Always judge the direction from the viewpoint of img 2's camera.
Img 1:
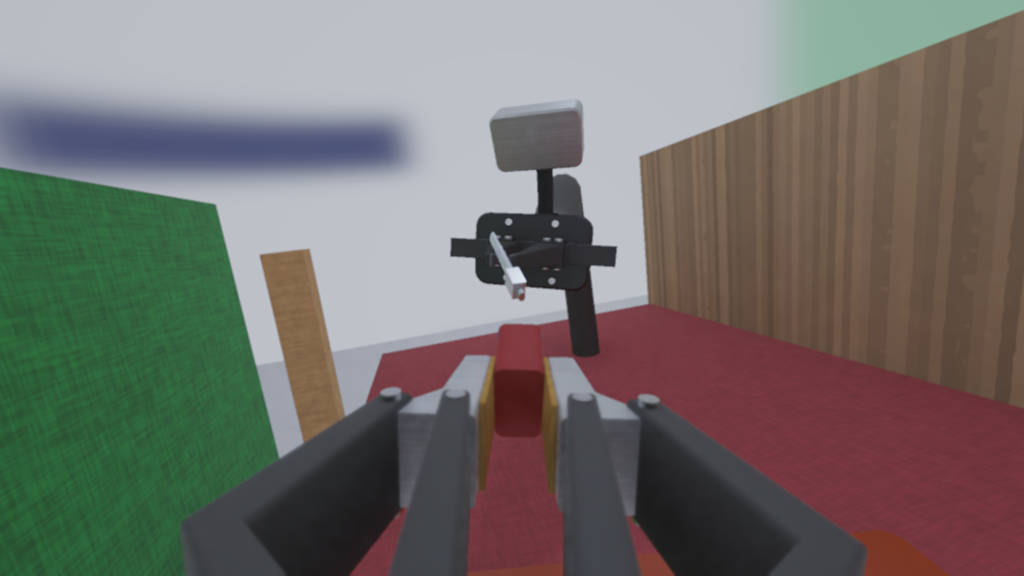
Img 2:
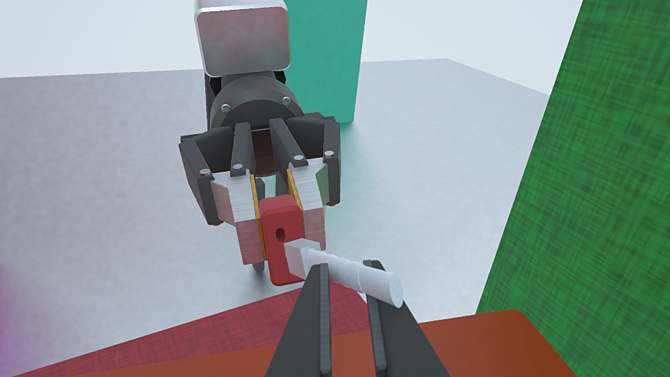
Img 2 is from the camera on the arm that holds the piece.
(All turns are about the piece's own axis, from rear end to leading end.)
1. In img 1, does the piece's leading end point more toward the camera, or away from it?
Toward
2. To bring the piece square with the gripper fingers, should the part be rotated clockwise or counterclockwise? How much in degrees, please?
8 degrees clockwise
